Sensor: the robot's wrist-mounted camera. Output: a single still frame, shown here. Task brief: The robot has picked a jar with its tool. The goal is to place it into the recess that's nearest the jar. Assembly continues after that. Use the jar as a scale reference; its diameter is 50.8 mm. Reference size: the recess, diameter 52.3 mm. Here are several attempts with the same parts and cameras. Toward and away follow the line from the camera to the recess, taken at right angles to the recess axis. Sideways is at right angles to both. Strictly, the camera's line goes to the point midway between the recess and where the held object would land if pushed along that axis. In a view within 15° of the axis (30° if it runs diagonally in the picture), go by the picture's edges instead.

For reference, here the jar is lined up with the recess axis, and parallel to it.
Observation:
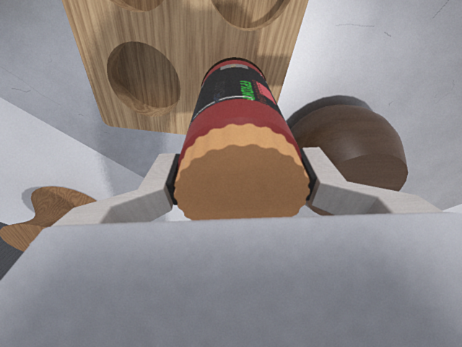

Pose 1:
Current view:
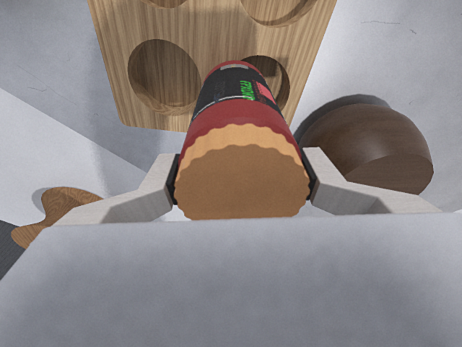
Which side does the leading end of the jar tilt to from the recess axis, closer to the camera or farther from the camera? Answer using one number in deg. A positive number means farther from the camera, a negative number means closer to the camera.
0

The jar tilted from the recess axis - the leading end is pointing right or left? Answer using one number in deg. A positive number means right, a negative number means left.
0
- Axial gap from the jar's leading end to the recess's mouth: 1 mm

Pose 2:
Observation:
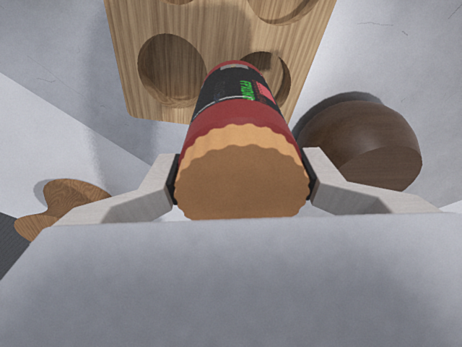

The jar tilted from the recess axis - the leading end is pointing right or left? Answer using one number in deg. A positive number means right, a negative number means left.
0
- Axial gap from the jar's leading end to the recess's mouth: 12 mm

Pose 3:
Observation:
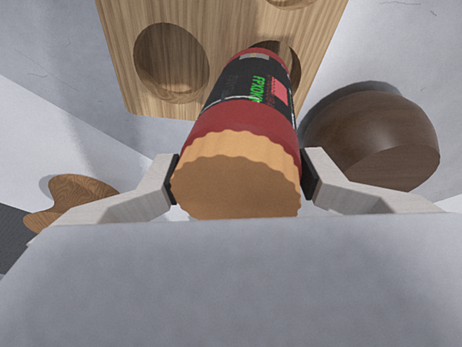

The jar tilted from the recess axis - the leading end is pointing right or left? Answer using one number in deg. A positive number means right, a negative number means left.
10
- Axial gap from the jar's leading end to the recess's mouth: 4 mm

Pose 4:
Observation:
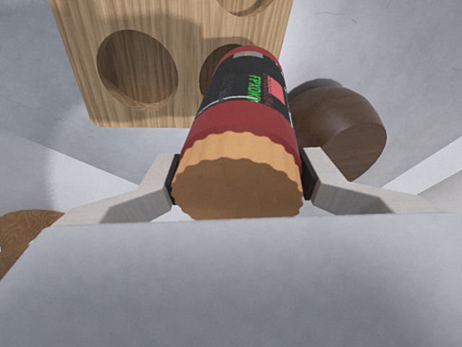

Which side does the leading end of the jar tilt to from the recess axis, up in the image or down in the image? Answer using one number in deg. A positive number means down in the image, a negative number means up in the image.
-8

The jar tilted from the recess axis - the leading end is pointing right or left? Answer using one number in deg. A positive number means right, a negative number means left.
19

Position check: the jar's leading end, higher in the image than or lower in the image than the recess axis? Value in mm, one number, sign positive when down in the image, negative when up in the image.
-3
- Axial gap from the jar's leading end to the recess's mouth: 17 mm

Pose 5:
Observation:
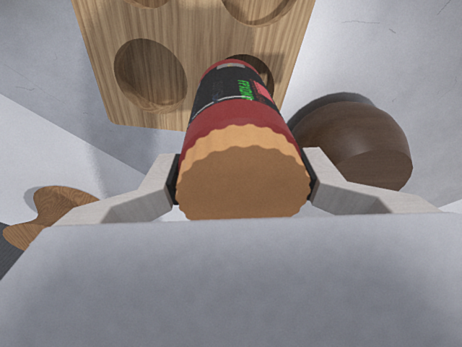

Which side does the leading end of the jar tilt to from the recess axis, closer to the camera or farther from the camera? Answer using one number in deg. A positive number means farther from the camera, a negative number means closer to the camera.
0

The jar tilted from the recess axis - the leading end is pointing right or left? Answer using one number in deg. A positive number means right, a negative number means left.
-1
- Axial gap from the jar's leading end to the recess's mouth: 5 mm

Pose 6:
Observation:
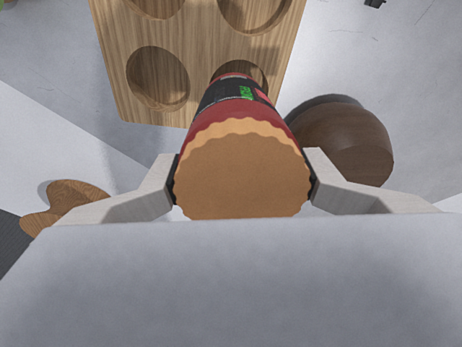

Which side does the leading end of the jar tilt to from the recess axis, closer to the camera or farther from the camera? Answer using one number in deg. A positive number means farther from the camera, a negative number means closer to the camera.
6

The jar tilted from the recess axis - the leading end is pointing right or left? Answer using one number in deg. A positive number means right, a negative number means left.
-1

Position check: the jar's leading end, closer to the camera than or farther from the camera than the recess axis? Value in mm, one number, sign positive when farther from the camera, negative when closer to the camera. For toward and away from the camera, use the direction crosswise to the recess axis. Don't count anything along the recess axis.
3
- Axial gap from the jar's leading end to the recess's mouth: 22 mm

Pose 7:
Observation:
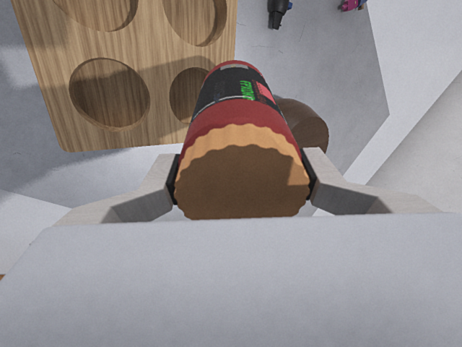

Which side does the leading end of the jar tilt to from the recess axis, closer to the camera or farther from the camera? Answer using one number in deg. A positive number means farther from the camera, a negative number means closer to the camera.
24

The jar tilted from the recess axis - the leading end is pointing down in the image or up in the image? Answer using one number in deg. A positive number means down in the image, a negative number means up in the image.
-21

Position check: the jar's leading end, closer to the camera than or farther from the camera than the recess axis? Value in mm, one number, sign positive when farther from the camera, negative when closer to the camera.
13

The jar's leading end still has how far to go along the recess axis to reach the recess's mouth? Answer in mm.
Unclear at this size: probably 37 to 57 mm. A closer look would help.
